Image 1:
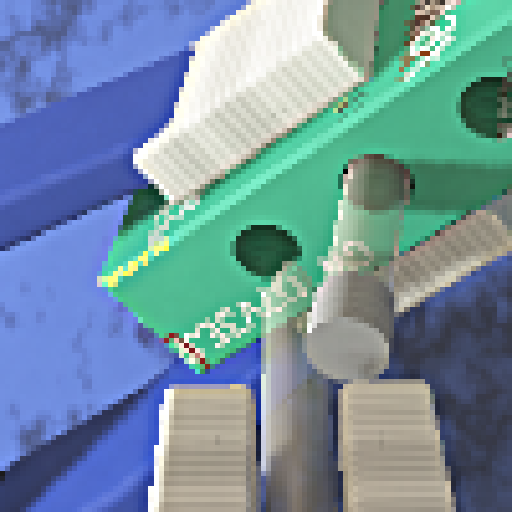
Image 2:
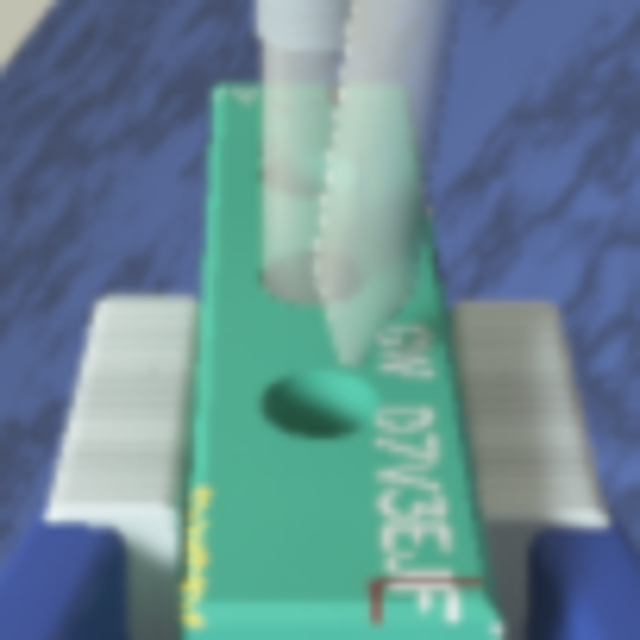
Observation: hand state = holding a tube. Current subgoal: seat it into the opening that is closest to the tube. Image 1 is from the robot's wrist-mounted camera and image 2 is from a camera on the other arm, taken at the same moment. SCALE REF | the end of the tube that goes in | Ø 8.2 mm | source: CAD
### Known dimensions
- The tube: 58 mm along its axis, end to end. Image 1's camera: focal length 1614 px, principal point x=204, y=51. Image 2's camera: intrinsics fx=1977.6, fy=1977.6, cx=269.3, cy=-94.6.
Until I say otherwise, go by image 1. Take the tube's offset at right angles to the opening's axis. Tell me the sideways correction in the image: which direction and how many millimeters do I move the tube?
Left, 3.8 mm

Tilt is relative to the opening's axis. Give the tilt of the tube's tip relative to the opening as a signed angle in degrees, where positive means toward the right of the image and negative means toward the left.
-10°

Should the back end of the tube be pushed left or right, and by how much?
Left, 10°
